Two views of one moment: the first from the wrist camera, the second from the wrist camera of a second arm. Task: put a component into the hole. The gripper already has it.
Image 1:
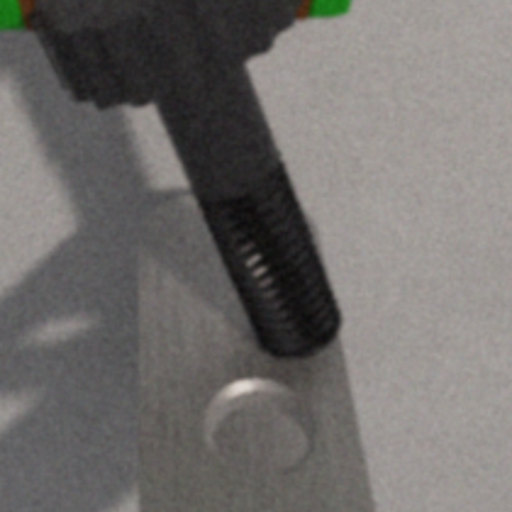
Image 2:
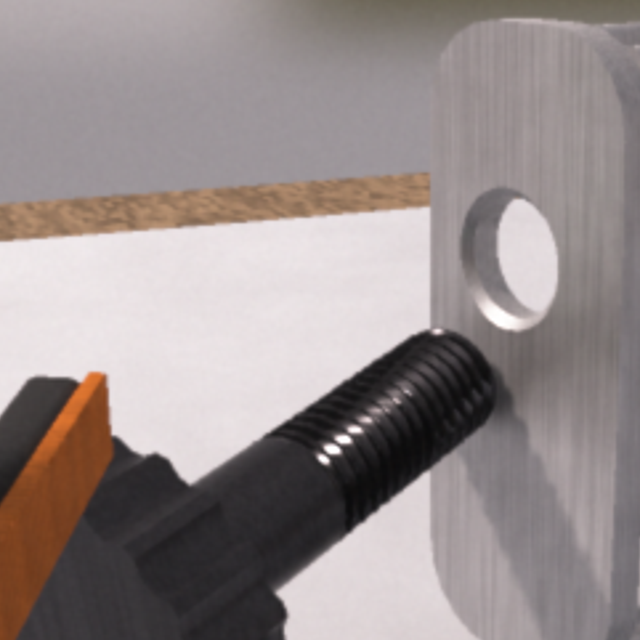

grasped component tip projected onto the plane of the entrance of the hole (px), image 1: (299, 339)
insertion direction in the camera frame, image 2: [0.75, -0.10, 0.65]
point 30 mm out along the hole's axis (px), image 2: (360, 288)
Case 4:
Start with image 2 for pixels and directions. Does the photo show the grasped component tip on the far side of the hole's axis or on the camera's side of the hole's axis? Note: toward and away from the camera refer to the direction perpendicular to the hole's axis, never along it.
far side
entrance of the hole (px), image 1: (260, 426)
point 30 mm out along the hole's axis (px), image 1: (265, 330)
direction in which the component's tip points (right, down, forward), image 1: [0.37, 0.81, 0.46]
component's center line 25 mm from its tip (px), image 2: (368, 439)
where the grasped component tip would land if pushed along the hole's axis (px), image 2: (463, 375)
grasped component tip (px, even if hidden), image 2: (449, 379)
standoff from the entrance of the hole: 3.3 mm
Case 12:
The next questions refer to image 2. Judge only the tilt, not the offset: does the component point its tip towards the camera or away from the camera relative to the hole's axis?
away
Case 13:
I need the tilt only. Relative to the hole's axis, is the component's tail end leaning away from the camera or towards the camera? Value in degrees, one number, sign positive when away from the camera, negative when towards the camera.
-15
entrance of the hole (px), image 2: (507, 259)
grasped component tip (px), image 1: (300, 329)
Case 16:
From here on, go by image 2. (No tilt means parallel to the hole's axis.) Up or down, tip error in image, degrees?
Up 13°
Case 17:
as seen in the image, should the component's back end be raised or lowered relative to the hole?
it should be raised.
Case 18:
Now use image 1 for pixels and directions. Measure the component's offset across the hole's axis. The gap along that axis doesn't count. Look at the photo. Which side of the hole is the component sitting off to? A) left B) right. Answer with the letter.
B
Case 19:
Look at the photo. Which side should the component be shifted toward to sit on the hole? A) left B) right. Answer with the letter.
A
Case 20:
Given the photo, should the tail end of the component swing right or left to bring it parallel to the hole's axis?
right
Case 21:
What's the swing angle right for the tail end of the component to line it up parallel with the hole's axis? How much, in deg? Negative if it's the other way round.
+20
